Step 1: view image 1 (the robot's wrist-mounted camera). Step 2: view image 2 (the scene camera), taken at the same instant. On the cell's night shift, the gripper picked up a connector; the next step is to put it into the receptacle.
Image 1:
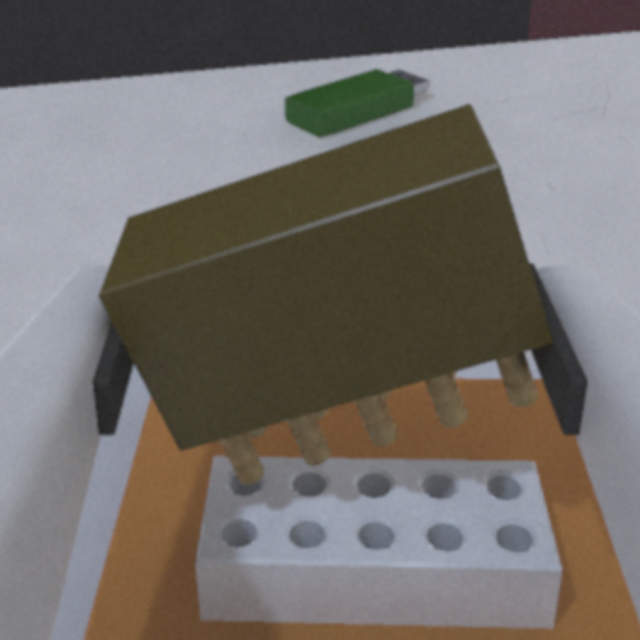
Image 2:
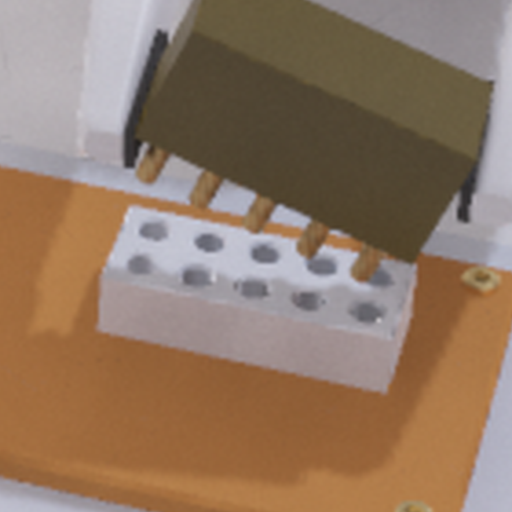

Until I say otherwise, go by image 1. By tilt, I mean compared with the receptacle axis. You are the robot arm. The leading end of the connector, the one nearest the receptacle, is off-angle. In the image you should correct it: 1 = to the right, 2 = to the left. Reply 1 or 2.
2
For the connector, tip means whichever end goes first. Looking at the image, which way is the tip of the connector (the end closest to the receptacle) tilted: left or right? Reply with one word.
right
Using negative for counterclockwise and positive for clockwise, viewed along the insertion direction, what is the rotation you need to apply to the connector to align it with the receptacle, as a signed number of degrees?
+2°
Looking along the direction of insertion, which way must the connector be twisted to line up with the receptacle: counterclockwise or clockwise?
clockwise
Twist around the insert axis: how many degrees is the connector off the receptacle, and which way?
2°, counterclockwise
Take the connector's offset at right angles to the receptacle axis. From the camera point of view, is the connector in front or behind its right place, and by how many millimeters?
Behind, 2.1 mm
